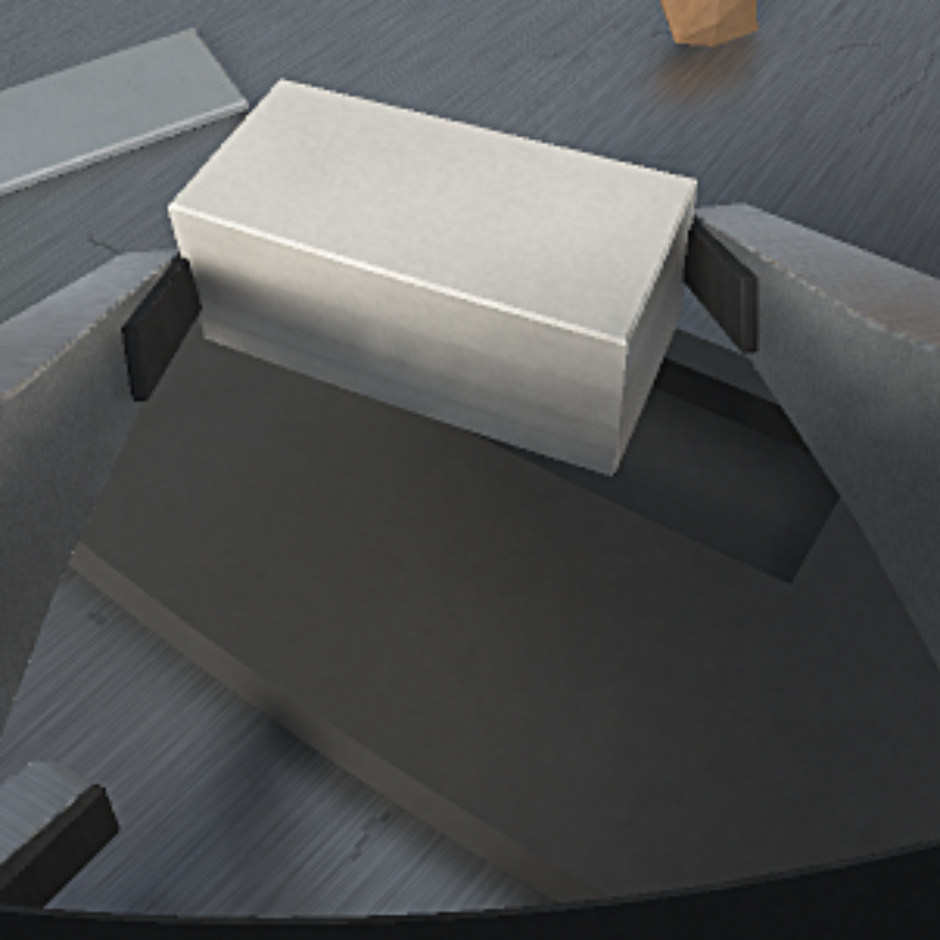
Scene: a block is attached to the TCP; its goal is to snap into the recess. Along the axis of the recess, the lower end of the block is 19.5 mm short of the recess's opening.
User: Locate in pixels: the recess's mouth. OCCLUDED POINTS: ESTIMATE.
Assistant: (652, 431)
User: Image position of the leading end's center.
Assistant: (441, 332)
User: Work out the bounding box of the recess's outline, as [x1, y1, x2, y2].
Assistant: [434, 303, 869, 584]
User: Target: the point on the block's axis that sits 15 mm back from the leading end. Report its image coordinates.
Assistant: (433, 233)
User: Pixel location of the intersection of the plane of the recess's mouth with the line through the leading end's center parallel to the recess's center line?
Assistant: (451, 446)
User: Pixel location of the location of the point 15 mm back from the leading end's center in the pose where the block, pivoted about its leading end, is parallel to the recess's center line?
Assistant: (431, 226)
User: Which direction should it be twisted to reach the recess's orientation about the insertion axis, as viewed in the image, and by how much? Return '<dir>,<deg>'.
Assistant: clockwise,11
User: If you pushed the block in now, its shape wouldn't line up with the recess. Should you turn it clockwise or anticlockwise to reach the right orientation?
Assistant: Turn it clockwise.
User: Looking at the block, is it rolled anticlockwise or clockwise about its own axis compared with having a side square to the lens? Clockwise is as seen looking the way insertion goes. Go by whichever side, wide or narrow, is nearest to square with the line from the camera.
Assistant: clockwise
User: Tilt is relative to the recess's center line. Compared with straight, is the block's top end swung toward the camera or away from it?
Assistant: The top end is swung toward the camera.
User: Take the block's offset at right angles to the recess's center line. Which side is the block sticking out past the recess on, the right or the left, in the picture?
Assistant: left
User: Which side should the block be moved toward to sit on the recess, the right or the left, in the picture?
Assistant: right
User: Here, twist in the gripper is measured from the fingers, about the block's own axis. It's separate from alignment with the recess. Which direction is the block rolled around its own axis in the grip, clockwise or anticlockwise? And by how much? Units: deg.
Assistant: 28 deg clockwise
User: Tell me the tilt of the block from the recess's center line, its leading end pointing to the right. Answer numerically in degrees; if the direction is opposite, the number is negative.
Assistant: -1
